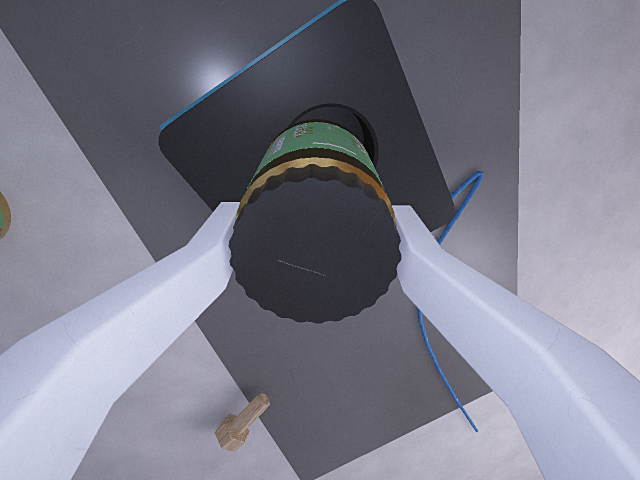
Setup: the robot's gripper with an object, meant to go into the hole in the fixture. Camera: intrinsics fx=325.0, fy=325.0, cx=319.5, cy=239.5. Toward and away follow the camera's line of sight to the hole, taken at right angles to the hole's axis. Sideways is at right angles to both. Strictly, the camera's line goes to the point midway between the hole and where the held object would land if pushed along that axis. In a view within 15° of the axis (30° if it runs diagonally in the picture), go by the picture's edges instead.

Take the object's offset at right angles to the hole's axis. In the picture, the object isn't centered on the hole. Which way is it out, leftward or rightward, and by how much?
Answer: Leftward, 9.9 mm

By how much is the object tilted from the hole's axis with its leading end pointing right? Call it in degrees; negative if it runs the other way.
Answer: 6.9

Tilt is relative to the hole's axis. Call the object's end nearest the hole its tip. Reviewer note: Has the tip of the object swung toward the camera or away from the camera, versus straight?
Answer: The tip has swung 3.5° away from the camera.

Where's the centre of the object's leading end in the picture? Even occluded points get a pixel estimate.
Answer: (316, 173)

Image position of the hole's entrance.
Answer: (329, 157)

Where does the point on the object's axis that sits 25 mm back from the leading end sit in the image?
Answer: (316, 192)

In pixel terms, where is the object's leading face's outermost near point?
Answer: (294, 127)

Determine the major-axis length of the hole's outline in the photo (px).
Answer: 96

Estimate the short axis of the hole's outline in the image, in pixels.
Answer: 90

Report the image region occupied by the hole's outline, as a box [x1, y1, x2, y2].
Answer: [282, 107, 375, 201]

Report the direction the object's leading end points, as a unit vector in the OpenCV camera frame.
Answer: [0.00, -0.50, 0.87]

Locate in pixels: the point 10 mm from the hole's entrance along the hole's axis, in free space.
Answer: (332, 162)

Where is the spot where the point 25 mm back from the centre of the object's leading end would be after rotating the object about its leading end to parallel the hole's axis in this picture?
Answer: (324, 192)

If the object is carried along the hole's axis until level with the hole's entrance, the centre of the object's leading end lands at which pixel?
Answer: (310, 158)

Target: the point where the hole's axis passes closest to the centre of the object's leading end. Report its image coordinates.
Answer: (337, 172)
